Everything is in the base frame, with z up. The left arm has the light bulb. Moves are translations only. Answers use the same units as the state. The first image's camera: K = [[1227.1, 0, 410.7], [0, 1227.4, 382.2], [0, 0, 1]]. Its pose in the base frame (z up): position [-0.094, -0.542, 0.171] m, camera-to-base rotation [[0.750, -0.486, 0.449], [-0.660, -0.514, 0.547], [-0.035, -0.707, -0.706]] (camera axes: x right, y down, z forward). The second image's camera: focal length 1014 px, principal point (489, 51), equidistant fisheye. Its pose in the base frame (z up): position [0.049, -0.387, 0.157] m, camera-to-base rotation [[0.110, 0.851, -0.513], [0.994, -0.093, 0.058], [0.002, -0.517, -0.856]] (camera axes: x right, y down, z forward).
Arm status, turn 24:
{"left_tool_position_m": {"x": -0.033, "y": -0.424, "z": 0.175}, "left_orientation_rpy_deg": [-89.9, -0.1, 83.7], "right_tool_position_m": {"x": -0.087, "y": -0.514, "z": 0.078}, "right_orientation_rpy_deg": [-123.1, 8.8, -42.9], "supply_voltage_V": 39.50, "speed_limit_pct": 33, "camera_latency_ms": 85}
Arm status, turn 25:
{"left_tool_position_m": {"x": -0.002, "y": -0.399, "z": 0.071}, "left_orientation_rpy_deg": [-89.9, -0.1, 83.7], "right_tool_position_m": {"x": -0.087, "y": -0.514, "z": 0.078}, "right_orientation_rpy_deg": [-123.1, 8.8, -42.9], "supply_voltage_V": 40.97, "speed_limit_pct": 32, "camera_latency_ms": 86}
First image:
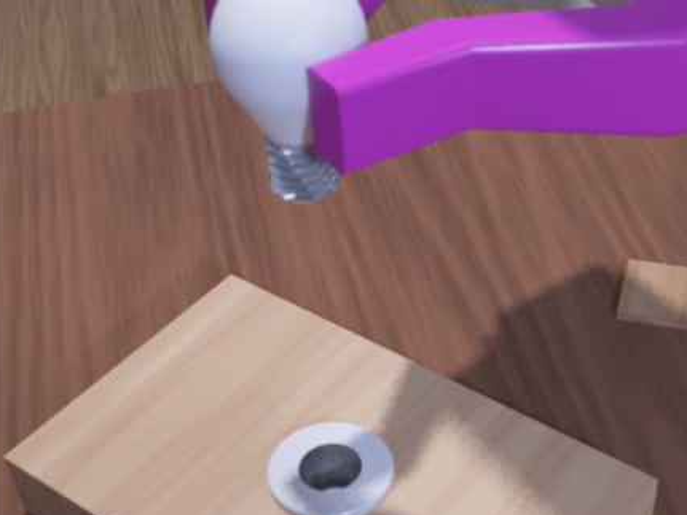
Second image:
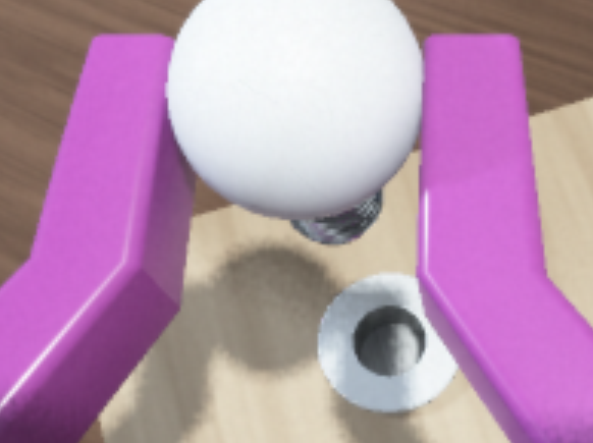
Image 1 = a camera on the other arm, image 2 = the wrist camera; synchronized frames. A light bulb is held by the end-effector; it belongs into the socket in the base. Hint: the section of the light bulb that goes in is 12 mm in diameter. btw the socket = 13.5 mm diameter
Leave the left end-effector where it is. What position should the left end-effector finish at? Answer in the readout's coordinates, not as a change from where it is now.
{"x": -0.002, "y": -0.399, "z": 0.071}
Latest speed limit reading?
32%
